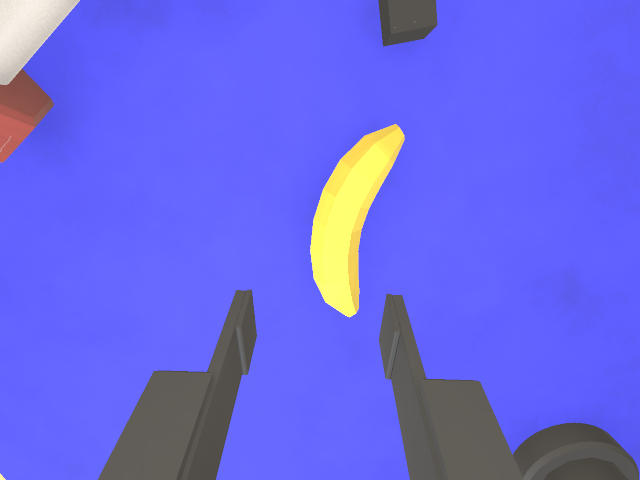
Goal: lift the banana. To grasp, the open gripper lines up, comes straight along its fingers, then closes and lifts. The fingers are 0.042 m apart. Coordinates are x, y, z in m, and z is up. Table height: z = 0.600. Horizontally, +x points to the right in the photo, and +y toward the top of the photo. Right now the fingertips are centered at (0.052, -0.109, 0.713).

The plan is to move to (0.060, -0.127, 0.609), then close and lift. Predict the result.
It's held firmly, and lifts cleanly.

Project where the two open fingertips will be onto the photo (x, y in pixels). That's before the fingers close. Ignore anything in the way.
(300, 256) and (365, 258)

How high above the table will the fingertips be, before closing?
0.009 m
